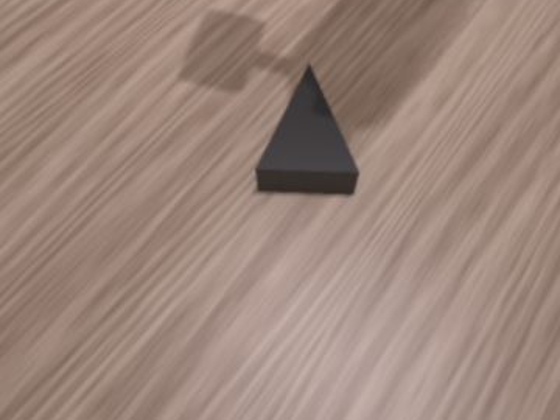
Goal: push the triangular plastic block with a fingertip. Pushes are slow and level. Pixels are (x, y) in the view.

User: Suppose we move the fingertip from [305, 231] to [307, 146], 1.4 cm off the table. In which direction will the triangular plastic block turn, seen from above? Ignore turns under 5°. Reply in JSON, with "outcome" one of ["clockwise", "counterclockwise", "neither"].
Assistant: {"outcome": "neither"}
